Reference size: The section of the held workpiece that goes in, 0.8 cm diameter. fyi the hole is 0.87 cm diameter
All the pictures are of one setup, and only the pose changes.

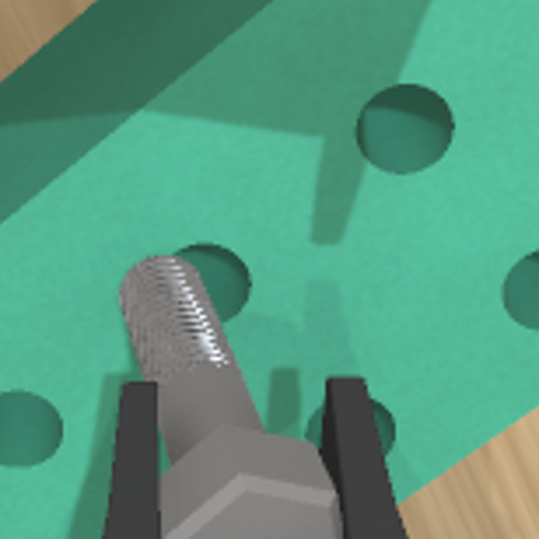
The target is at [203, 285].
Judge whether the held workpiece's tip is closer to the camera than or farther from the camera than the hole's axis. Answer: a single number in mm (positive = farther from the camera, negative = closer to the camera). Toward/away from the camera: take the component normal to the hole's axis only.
-0.3

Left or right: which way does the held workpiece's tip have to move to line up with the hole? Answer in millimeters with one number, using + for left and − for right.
-4.0
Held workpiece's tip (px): [160, 291]
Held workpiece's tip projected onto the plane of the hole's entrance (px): [160, 285]
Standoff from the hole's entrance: 1.3 mm

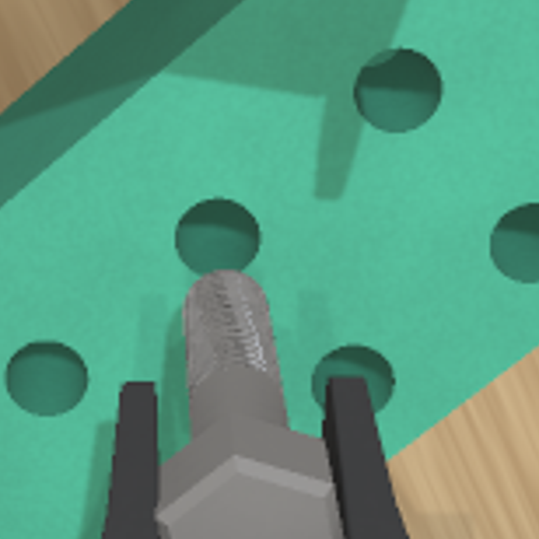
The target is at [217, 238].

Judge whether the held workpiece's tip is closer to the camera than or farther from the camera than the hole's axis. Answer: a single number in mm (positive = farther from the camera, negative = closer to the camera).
0.0

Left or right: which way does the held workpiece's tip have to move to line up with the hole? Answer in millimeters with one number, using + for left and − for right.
0.0
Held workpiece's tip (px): [225, 307]
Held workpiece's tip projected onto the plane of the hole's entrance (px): [217, 238]
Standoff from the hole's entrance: 17.4 mm

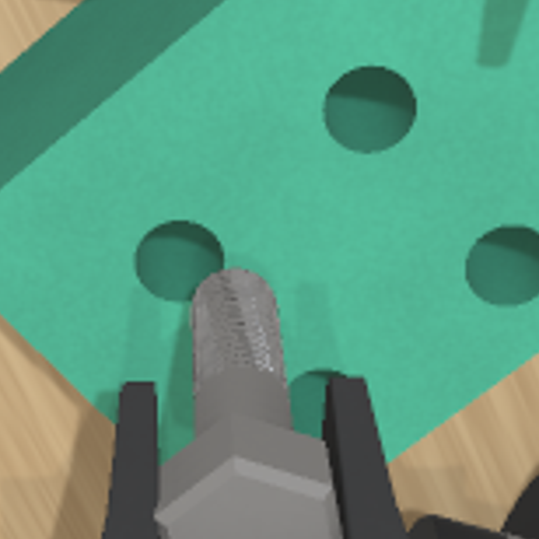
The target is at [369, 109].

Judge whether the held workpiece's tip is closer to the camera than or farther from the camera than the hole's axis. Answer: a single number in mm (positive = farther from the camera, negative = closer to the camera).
+12.5

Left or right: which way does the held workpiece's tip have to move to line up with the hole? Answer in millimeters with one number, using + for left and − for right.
-16.0
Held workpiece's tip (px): [234, 306]
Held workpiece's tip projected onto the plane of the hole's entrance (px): [229, 264]
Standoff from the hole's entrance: 8.7 mm

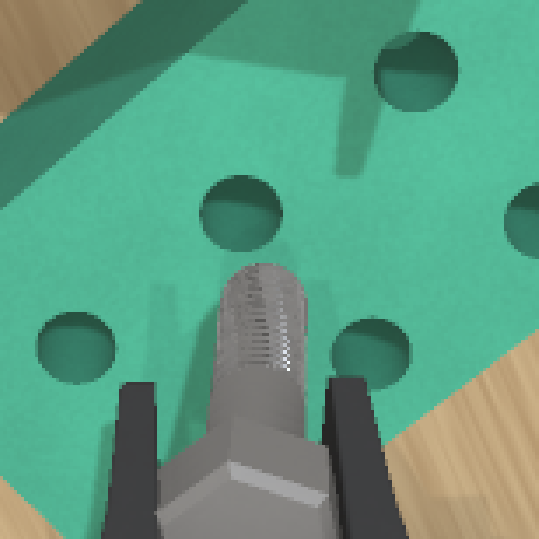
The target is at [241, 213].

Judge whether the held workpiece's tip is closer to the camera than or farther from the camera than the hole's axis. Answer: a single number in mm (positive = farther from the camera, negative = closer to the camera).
-0.8

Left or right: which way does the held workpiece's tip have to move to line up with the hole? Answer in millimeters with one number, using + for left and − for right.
+1.3
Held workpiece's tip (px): [264, 300]
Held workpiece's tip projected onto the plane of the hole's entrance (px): [252, 205]
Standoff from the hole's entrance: 24.7 mm

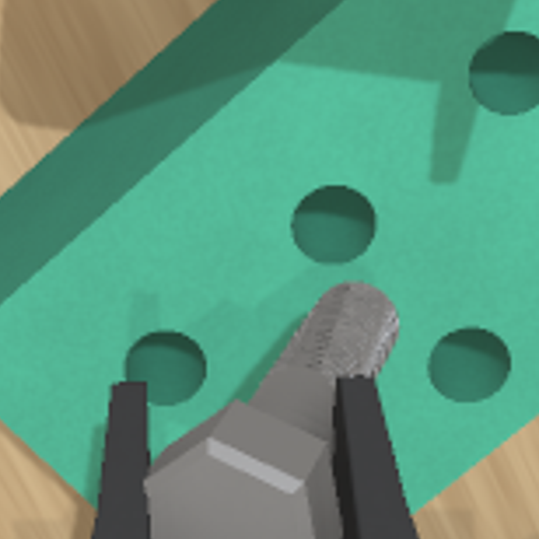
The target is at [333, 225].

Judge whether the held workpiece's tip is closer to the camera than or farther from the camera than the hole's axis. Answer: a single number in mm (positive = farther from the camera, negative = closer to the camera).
+1.3

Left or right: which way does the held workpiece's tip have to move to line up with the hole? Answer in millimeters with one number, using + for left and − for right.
-0.4
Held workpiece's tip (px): [357, 320]
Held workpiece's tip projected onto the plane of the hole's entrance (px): [333, 237]
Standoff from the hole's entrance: 20.7 mm

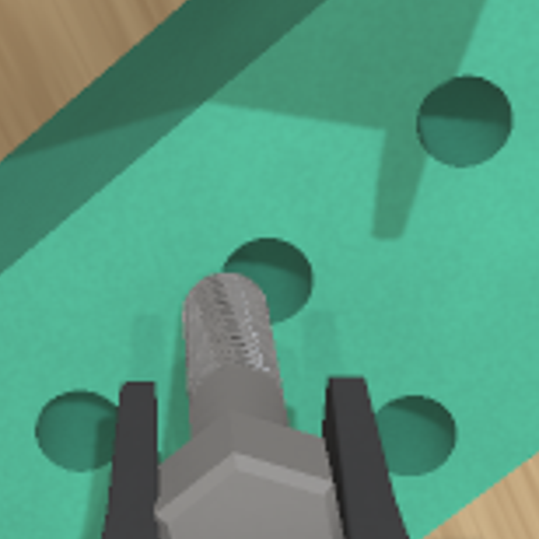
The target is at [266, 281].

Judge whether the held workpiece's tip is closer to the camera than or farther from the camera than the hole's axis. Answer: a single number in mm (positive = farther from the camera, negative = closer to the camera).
+0.9

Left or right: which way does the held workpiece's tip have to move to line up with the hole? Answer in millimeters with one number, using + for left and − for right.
-4.2
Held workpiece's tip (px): [225, 310]
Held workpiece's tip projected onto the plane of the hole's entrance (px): [223, 296]
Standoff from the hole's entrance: 3.3 mm

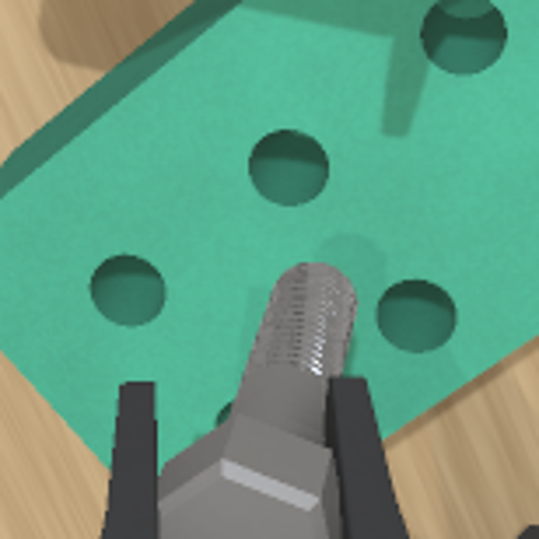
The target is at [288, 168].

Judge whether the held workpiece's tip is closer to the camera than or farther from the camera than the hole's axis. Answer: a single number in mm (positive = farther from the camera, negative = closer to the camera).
+1.0

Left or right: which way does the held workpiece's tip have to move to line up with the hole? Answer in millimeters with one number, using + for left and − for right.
+6.0
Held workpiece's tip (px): [315, 299]
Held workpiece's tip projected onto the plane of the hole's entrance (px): [340, 191]
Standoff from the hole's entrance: 29.5 mm

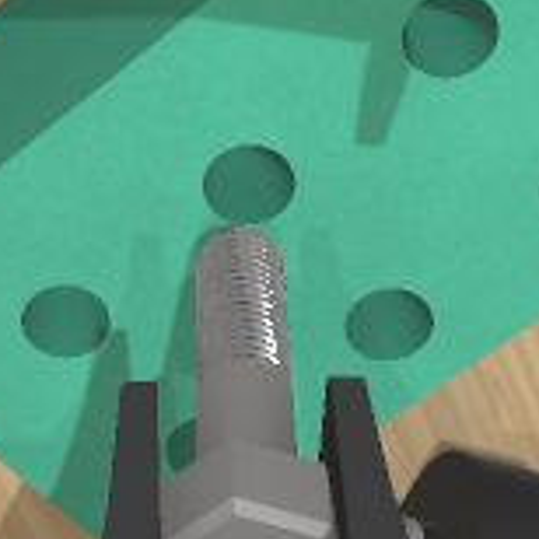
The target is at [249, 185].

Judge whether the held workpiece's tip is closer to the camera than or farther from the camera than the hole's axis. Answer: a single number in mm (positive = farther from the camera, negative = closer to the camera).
+3.3

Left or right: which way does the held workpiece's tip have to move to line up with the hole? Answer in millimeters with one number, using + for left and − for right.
-1.6
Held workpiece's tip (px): [240, 263]
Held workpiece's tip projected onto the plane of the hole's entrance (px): [235, 216]
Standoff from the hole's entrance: 8.1 mm
